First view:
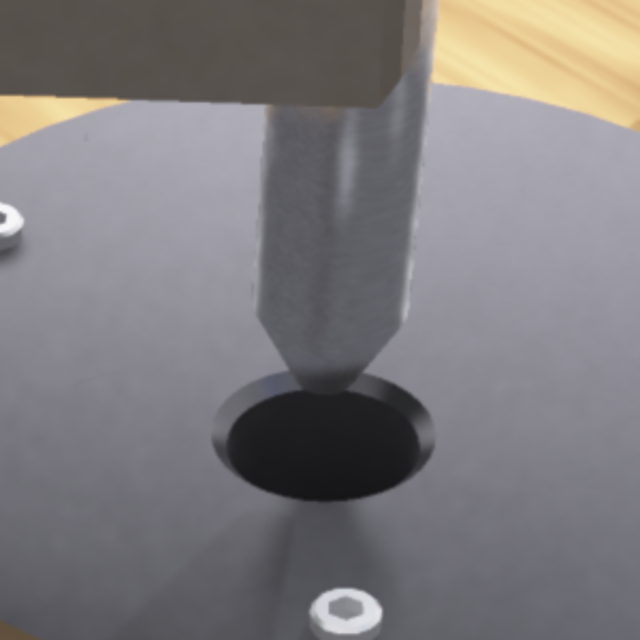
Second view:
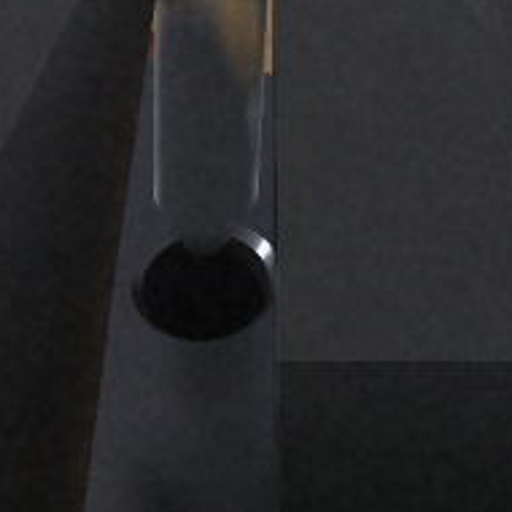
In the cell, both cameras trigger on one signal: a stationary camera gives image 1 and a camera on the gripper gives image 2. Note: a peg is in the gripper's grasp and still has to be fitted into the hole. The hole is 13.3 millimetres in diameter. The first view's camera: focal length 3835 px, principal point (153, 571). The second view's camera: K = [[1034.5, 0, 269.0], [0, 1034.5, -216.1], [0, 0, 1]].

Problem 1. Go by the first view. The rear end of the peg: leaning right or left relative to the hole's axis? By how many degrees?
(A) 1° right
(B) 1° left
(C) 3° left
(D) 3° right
D
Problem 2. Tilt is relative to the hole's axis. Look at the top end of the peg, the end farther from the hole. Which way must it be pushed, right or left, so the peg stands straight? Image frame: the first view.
Left
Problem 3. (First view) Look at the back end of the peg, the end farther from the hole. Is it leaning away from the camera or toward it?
Toward it
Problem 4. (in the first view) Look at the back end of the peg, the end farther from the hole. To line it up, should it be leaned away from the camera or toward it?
Away
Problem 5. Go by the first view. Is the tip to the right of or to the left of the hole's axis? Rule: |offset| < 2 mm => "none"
none
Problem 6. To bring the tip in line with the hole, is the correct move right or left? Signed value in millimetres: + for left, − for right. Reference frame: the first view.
0.0
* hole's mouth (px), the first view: (323, 433)
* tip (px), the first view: (324, 375)
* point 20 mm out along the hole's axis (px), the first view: (329, 186)
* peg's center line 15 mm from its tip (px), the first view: (339, 197)
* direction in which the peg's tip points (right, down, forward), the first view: [-0.04, 0.74, 0.68]
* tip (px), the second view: (204, 240)
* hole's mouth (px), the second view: (205, 276)
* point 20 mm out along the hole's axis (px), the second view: (199, 121)
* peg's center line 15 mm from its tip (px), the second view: (208, 115)
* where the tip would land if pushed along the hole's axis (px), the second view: (206, 276)
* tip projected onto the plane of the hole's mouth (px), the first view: (322, 433)
